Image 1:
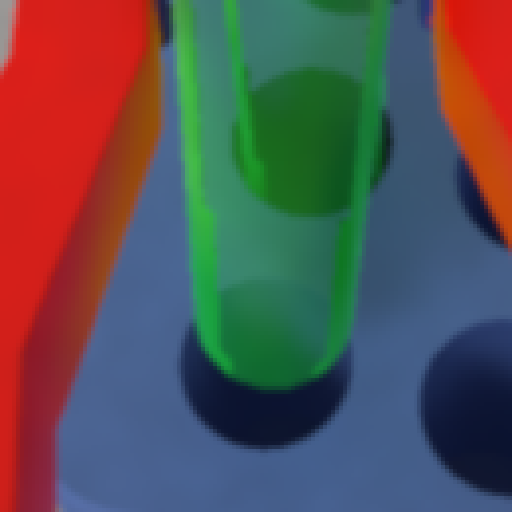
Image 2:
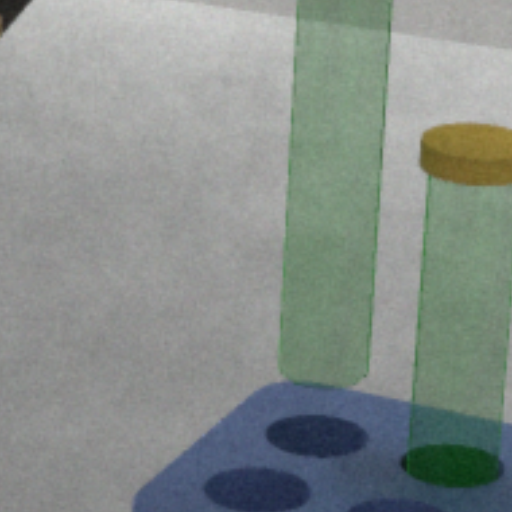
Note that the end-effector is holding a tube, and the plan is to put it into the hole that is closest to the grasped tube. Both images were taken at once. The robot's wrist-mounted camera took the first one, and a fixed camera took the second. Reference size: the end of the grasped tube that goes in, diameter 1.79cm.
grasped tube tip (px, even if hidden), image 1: (274, 311)
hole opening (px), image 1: (266, 361)
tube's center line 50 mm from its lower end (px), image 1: (279, 115)
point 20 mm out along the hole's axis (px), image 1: (258, 300)
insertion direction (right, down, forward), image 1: [0.02, 0.59, 0.81]
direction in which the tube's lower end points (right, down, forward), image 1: [-0.03, 0.60, 0.80]
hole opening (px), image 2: (317, 435)
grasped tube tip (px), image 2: (323, 371)
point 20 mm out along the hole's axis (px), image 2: (322, 342)
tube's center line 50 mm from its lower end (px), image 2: (337, 136)
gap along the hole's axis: 14.6 mm
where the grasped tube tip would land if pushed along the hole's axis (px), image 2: (319, 439)
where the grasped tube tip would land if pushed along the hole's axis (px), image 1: (279, 354)
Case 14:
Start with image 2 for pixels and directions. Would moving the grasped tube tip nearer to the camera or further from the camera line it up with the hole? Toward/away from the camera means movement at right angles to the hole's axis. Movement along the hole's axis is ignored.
further
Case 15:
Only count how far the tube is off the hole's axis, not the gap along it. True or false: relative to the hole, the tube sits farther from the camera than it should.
False
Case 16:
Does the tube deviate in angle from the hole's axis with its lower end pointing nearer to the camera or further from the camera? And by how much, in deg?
further, 2.8 deg
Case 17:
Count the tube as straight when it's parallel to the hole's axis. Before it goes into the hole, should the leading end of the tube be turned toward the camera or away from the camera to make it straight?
toward
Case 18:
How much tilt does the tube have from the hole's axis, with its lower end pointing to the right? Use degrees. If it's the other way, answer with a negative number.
0.2
